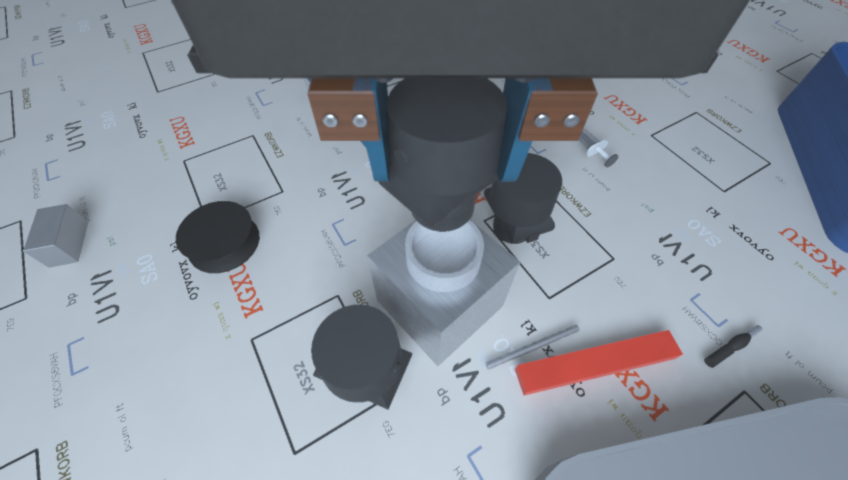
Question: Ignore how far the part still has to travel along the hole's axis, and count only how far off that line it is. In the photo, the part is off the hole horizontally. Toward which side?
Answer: The left side
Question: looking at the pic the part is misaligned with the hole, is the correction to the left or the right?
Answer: to the right
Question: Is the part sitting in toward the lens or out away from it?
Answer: out
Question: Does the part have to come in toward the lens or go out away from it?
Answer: in
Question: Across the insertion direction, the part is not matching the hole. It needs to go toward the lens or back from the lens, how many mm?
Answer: Toward the lens, 2.4 mm.
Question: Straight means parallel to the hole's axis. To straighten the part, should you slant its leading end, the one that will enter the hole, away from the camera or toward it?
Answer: away
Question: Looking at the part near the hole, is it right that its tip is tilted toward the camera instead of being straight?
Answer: Yes
